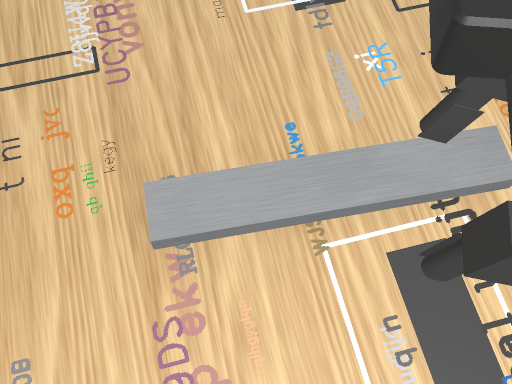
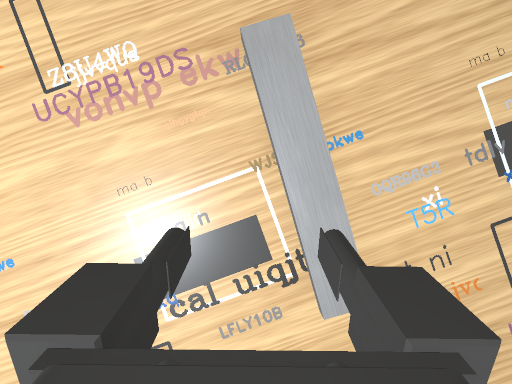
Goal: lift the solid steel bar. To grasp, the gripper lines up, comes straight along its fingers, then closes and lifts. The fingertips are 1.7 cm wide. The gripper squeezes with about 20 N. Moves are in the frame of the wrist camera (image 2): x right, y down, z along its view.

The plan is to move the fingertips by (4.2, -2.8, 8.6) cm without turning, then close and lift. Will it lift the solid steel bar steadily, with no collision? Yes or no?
No

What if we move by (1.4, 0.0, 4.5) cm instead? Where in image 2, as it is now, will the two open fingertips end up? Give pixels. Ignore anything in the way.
(227, 228) and (322, 229)

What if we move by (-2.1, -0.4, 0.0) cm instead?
(148, 233) and (276, 234)
